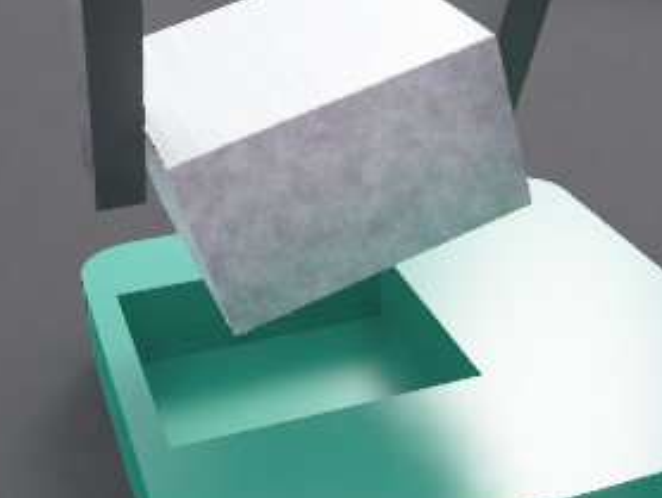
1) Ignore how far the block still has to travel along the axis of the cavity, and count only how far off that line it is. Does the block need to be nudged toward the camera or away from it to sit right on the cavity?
Toward it
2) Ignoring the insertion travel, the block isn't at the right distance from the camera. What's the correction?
Bring it closer to the camera.
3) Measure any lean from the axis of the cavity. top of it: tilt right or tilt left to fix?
right
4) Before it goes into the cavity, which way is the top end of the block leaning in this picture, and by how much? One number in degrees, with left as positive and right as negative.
13°
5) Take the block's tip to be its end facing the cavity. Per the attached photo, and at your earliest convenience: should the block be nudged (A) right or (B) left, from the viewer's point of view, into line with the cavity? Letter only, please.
B
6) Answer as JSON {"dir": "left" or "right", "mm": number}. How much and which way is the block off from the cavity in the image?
{"dir": "right", "mm": 9.9}
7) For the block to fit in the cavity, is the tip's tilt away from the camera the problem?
Yes
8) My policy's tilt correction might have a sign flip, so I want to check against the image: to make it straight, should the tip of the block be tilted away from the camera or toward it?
The tip should be tilted toward the camera.
